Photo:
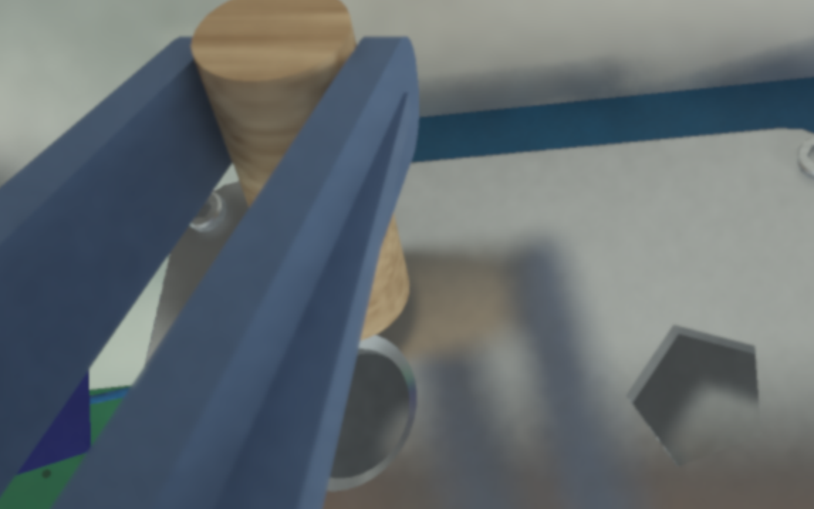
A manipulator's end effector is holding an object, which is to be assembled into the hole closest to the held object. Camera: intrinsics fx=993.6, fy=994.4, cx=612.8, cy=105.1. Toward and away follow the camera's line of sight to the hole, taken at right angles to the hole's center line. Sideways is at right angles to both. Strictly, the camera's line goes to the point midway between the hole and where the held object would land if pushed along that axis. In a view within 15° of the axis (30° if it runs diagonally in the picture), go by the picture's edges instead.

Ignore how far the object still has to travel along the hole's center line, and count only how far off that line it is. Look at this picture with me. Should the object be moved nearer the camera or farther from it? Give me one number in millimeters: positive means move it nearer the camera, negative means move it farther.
+7.0 mm
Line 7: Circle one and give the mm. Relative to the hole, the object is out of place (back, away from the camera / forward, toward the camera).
Back, away from the camera, 7.0 mm
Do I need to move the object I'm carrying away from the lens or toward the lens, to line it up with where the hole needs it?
I need to move it toward the lens.
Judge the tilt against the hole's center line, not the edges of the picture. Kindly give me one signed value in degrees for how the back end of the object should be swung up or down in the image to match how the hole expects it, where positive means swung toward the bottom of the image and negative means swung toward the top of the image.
+22°
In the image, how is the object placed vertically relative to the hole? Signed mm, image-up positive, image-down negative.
+13.0 mm
